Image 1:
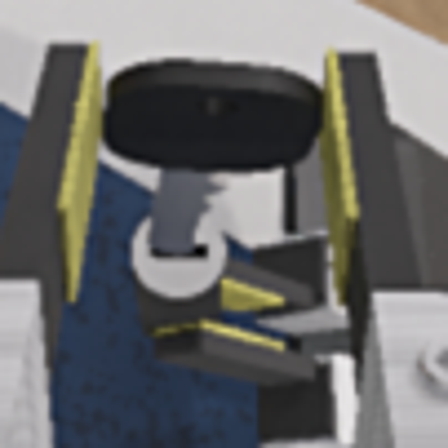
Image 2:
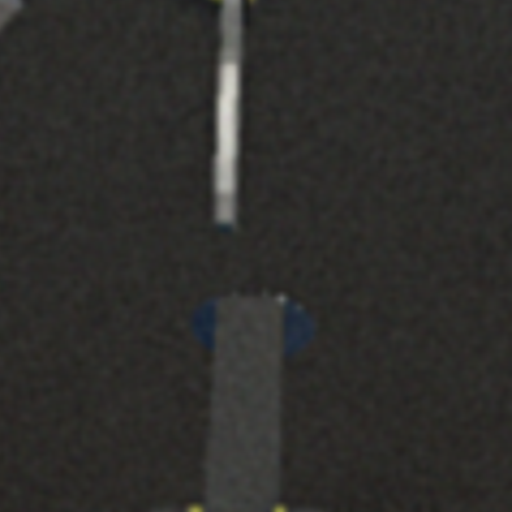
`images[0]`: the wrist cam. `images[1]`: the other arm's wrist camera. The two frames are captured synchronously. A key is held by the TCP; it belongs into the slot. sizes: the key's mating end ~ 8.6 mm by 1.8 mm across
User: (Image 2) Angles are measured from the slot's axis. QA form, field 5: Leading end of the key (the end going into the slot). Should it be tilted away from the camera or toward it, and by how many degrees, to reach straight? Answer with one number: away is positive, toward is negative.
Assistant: -6°
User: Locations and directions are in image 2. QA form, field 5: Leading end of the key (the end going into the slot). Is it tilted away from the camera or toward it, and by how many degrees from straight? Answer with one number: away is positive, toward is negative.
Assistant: 6°
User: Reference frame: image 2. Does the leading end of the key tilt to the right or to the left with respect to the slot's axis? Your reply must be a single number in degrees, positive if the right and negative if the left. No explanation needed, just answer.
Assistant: 1
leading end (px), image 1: [175, 247]
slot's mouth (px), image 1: [178, 251]
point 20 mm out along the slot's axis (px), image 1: [177, 206]
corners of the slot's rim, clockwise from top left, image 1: [149, 243], [208, 245], [208, 259], [149, 258]
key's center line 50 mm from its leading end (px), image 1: [215, 102]
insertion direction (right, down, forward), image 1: [-0.02, 0.42, 0.91]
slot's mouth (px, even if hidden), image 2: [252, 328]
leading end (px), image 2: [224, 227]
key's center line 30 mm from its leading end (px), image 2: [232, 14]
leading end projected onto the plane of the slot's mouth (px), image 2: [217, 328]
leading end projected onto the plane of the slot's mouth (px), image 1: [176, 277]
